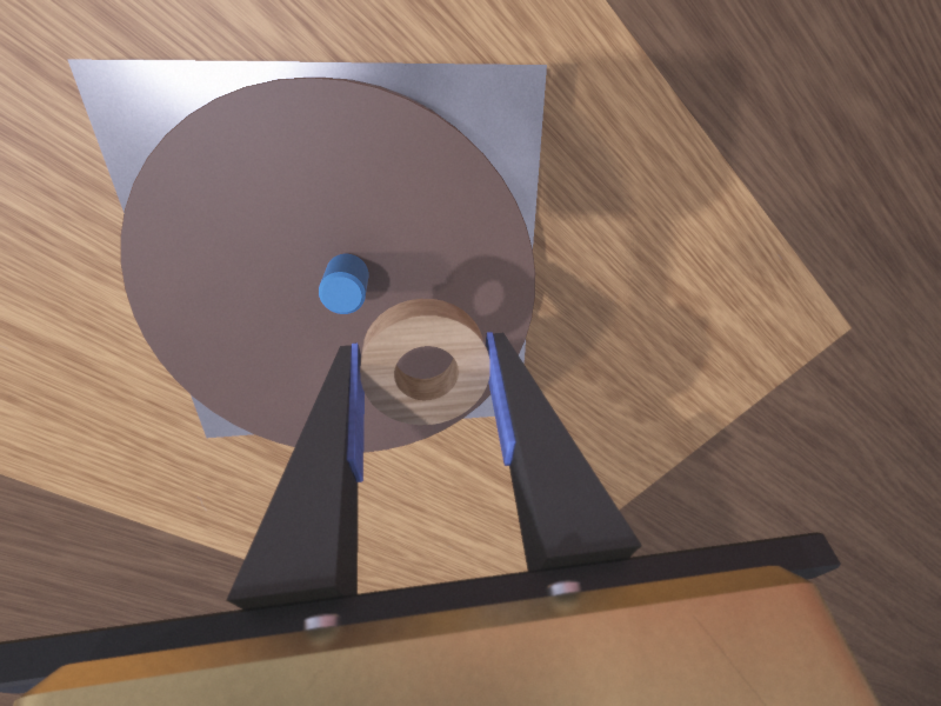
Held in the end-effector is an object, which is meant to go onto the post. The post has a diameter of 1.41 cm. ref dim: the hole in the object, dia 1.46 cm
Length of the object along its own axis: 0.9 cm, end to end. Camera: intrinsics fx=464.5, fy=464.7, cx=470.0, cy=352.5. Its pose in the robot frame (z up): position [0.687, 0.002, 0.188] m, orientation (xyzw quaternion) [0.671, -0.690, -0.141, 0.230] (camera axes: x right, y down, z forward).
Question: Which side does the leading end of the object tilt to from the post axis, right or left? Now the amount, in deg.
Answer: Left, 1 deg
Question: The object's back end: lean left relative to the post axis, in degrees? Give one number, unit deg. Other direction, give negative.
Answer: -1
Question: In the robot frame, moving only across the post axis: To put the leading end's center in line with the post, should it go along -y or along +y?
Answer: +y
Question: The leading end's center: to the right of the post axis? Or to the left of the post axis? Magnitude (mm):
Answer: Right, 23.3 mm
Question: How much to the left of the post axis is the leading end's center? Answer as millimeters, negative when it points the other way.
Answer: -23.3
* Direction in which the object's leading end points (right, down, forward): [-0.15, -0.51, 0.85]
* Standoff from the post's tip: 38.6 mm
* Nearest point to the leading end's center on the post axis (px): [324, 359]
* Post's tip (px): [341, 295]
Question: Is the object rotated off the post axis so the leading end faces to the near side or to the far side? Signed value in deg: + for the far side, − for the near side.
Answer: 0
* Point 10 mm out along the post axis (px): [338, 308]
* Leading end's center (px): [424, 353]
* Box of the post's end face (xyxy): [321, 276, 361, 312]
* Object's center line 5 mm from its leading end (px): [425, 364]
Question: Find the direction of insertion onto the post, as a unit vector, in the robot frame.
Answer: [0.00, 0.00, -1.00]
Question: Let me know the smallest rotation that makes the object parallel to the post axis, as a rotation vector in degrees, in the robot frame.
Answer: [-1, 0, 0]
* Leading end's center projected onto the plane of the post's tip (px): [418, 291]
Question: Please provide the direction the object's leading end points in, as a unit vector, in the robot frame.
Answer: [0.00, 0.02, -1.00]
